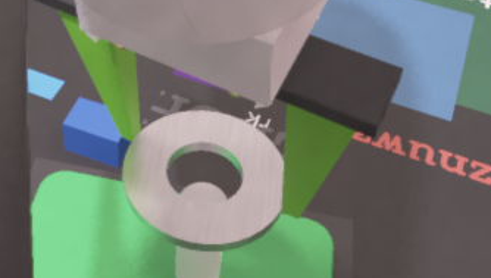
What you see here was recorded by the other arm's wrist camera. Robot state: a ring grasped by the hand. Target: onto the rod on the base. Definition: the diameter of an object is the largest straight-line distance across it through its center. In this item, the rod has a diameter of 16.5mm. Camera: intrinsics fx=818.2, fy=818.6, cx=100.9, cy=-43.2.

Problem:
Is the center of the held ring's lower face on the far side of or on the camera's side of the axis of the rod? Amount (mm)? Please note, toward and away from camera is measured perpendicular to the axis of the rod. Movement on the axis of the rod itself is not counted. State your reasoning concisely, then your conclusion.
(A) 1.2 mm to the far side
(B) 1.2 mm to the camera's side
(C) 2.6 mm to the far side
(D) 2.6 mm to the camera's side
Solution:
Lower end at (203, 180), rod at (203, 202)
Gap along the axis ≈ 8.4 mm
Pushed straight on, it lands at (202, 195)
Its miss has a component of 6.2 px away from the camera
Scale that way ≈ 2.41 px/mm
Offset = 6.2 / 2.41 = 2.6 mm
=> C

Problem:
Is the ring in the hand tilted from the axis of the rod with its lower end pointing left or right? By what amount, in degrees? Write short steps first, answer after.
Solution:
Lower end at (203, 180)
10 mm back along its center line: (205, 161)
If it were straight, that would be at (205, 161)
The difference has a component of 0.1 px left
At about 3.04 px/mm, that's 0.1 / 3.04 = 0.0 mm
Its top leans asin(0.0 / 10) = 0° that way
=> 0 degrees

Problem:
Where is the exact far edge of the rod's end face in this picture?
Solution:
(205, 182)

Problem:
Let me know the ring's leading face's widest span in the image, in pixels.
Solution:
164

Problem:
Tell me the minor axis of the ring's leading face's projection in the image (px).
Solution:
131

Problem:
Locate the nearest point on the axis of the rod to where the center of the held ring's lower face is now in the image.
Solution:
(204, 186)
